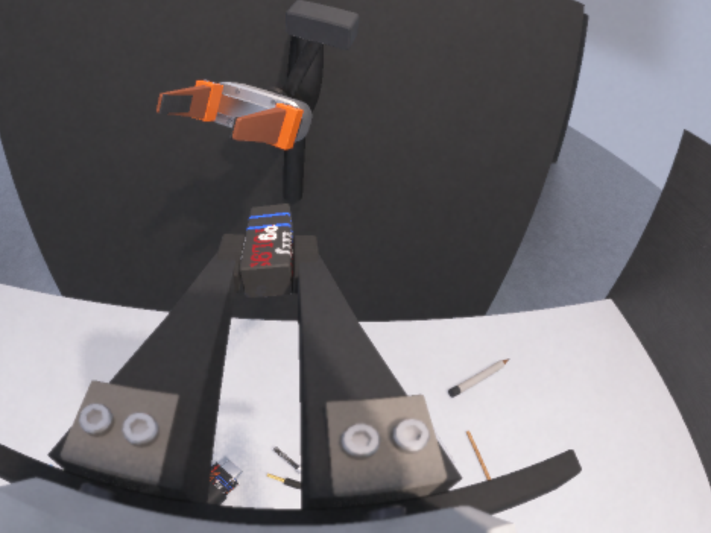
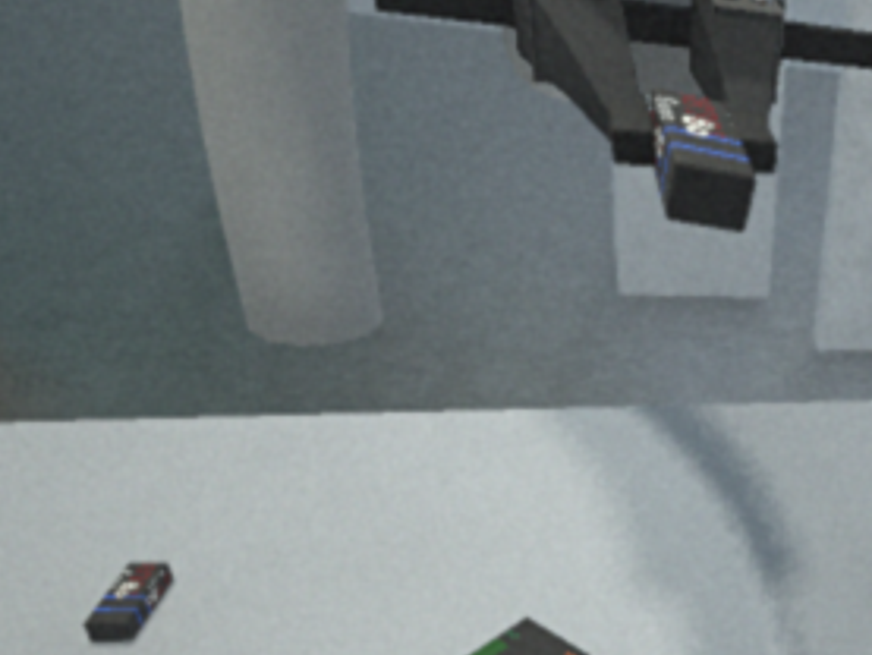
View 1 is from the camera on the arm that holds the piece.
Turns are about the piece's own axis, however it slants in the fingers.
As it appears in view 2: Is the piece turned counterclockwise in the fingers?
no
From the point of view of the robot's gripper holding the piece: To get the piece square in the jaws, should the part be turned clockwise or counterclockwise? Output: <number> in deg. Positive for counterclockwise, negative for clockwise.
-8
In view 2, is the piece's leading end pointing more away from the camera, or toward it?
toward
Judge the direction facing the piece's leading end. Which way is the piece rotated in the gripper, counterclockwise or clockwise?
clockwise
